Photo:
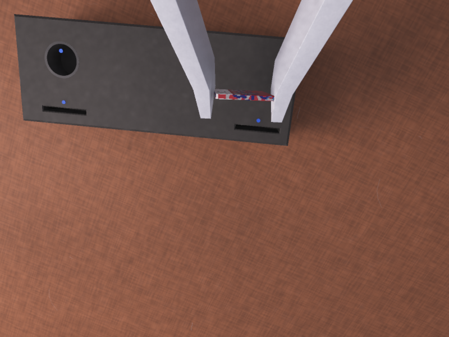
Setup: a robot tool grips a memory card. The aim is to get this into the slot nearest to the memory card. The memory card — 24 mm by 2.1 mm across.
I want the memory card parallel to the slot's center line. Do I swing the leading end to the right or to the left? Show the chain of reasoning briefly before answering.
Leading end at x=237, y=92
30 mm back along its center line: x=244, y=97
If it were straight, that would be at x=236, y=95
The difference has a component of 8.7 px to the right
At about 2.46 px/mm, that's 8.7 / 2.46 = 3.5 mm
Its tail end leans asin(3.5 / 30) = 7° that way, so its leading end points to the left
So: right
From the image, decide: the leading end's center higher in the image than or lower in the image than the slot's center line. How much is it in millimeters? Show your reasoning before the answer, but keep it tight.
Leading end at x=237, y=92, slot at x=257, y=128
Gap along the axis ≈ 12.8 mm
Pushed straight in, it lands at x=238, y=90
Its miss has a component of 37.9 px toward the top of the picture
Scale that way ≈ 1.87 px/mm
Offset = 37.9 / 1.87 = 20.3 mm
So: higher, 20.3 mm
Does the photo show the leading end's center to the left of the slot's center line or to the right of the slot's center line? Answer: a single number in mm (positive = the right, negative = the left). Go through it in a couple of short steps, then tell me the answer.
Leading end at x=237, y=92, slot at x=257, y=128
Gap along the axis ≈ 12.8 mm
Pushed straight in, it lands at x=238, y=90
Its miss has a component of 20.0 px to the left
Scale that way ≈ 1.86 px/mm
Offset = 20.0 / 1.86 = 10.8 mm
So: -10.8
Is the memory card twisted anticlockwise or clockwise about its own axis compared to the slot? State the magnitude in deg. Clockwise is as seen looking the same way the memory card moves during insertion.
anticlockwise, 2°
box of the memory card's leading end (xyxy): [213, 88, 261, 95]
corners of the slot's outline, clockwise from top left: x=235, y=124, x=280, y=128, x=279, y=133, x=235, y=129
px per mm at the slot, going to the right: 1.8
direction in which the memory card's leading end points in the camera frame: [-0.06, -0.29, 0.96]
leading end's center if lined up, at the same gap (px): x=258, y=132
